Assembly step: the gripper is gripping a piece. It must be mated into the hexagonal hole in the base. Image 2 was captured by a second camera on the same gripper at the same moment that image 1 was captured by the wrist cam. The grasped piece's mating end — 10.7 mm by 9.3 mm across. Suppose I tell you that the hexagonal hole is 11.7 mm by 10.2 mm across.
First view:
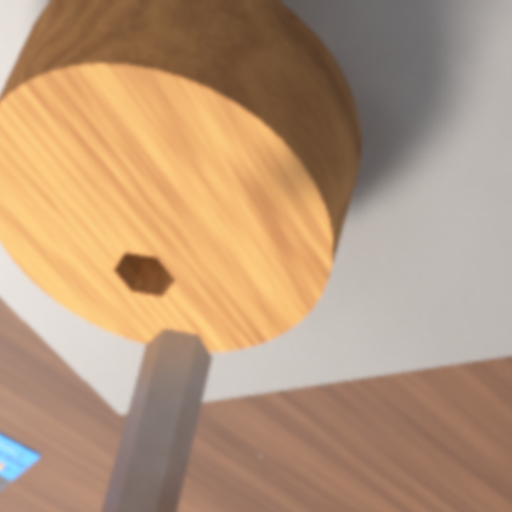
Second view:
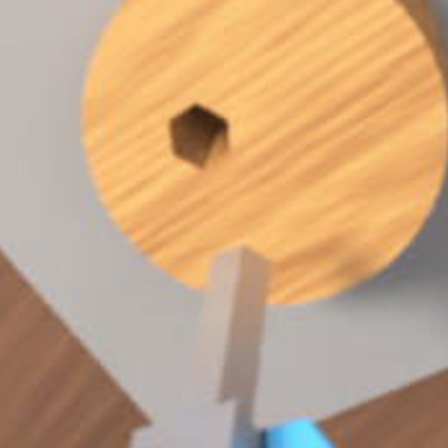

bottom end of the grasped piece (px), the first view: (179, 350)
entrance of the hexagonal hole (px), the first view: (144, 275)
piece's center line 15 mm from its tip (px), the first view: (159, 429)
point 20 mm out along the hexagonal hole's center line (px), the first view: (109, 367)
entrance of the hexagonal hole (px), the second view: (199, 137)
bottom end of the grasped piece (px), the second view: (241, 272)
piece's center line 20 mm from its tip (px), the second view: (228, 354)
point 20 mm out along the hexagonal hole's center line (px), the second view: (175, 192)
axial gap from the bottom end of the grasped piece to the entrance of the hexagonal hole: 21 mm
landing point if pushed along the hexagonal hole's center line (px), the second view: (258, 210)
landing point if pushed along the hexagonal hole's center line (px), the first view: (214, 248)
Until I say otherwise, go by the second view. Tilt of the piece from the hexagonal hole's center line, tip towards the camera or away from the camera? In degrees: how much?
4° towards
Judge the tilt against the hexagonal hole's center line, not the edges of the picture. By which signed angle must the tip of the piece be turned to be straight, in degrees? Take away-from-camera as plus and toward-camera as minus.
+4°
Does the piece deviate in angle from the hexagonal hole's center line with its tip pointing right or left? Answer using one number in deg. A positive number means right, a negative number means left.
-5
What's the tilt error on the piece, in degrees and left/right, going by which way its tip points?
5° left
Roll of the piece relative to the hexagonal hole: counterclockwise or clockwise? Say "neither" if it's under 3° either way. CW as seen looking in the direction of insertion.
clockwise
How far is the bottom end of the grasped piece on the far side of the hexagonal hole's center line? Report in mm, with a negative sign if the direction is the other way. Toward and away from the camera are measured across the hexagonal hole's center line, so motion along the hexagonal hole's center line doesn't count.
9
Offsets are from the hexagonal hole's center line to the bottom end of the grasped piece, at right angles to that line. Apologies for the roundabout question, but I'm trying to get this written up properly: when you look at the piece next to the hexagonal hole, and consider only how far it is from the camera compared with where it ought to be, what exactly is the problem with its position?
It's too far from the camera
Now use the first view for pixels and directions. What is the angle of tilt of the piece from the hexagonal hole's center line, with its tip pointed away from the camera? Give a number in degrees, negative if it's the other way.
4
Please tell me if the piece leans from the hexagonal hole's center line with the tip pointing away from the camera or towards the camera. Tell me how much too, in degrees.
4° away
